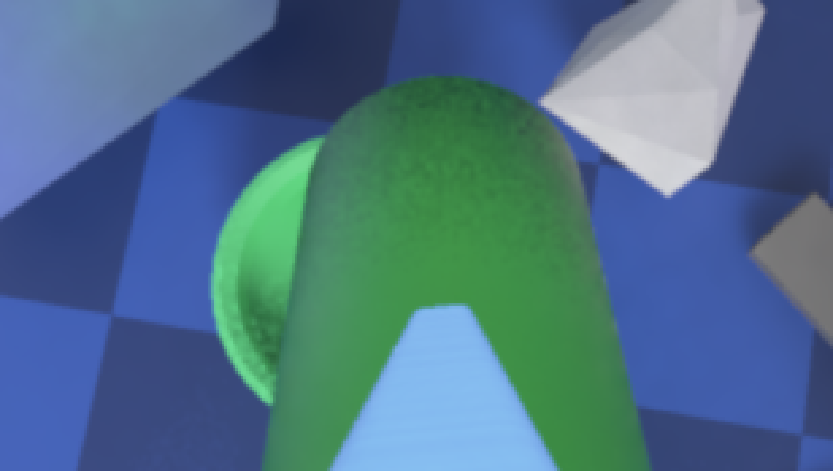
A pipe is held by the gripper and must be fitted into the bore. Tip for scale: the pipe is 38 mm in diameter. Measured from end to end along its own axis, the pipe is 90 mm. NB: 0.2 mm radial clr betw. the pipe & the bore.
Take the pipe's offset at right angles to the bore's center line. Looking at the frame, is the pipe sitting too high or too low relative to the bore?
Too high

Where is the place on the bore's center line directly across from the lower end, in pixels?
[342, 258]

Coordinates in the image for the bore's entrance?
[361, 278]

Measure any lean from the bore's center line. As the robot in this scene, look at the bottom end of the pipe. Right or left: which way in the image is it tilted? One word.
left

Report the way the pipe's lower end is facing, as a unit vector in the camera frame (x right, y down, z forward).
[-0.02, -0.32, 0.95]

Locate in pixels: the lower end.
[444, 206]

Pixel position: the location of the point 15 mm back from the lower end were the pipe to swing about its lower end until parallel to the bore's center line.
[435, 186]

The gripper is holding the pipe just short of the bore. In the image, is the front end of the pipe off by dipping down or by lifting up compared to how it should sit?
up

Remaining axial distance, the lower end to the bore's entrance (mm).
Unclear from nearly end-on: roughly 10 to 35 mm. A side view would help.

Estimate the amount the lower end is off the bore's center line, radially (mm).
15.5
